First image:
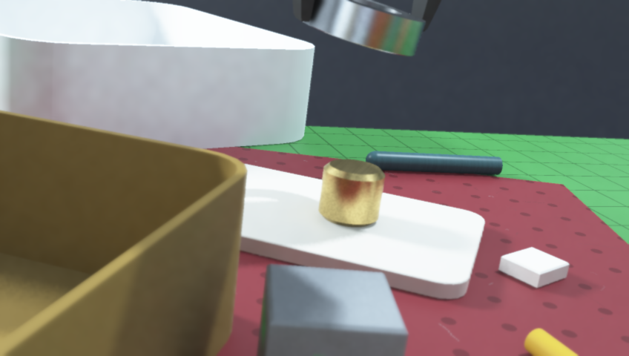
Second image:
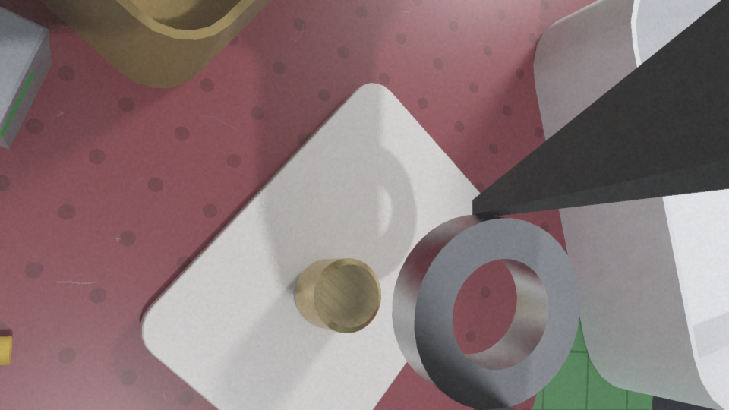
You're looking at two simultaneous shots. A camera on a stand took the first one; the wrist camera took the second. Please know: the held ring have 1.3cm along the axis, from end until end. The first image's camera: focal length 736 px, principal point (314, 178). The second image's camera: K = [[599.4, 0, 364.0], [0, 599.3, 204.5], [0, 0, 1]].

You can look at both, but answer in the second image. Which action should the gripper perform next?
Swing the held ring's rear end 9° up in the image and 4° farther from the camera, pivoting on its leading end. Move the held ring 1 mm down in the image and 12 mm closer to the camera. Then guide it straight on.

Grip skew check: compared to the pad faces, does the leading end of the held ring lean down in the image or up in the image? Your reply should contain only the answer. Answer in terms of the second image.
Up
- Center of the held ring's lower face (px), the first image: (357, 36)
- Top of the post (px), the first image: (355, 166)
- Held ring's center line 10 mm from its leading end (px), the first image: (365, 10)
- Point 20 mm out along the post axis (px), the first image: (362, 115)
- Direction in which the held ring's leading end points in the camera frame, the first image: [-0.29, 0.91, 0.30]
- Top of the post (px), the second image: (350, 295)
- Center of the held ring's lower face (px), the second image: (473, 303)
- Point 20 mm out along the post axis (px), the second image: (380, 298)
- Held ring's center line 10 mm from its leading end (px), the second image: (495, 311)
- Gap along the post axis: 48 mm
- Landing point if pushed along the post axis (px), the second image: (385, 295)
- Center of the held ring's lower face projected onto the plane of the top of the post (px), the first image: (341, 157)
